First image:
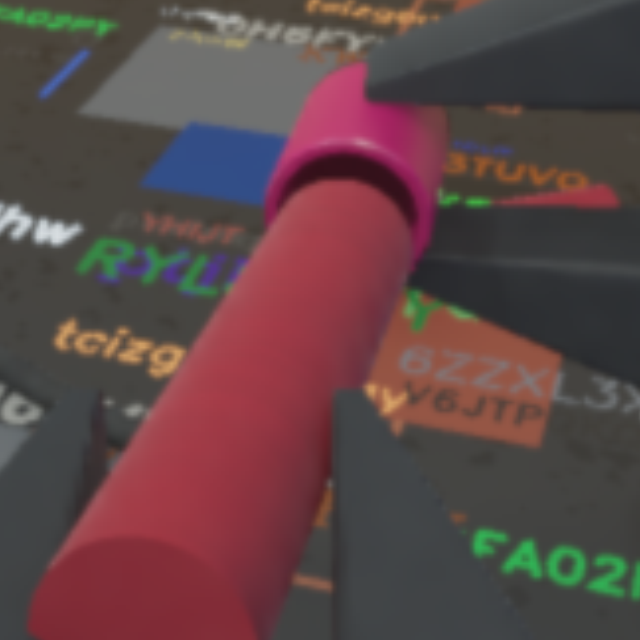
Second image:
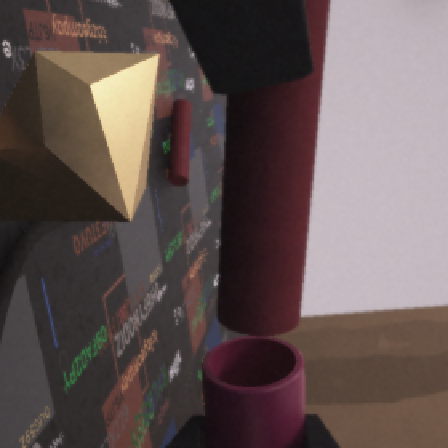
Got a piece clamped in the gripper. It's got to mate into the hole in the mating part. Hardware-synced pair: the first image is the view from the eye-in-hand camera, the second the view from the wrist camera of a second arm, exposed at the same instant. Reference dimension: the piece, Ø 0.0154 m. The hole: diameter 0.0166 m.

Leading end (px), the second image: (258, 315)
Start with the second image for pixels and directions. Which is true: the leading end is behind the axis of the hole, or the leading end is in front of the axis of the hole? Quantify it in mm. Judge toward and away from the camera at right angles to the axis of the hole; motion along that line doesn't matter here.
In front, 1.0 mm
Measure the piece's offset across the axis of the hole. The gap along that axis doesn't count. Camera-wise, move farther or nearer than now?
Farther
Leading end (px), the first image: (342, 247)
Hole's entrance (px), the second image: (252, 361)
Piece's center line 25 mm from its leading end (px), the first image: (295, 340)
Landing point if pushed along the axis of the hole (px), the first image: (354, 207)
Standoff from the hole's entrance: 10.3 mm
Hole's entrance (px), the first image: (347, 218)
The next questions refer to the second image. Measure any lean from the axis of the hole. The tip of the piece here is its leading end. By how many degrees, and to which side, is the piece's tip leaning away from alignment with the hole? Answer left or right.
5 degrees, left
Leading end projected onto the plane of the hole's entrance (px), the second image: (260, 363)
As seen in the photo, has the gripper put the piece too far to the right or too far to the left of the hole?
It has put it too far to the right.
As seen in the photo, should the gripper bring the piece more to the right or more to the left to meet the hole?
It should bring it more to the left.
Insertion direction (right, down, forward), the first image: [0.13, -0.27, 0.95]
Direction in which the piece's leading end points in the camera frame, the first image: [0.17, -0.18, 0.97]
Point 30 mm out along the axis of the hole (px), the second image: (246, 213)
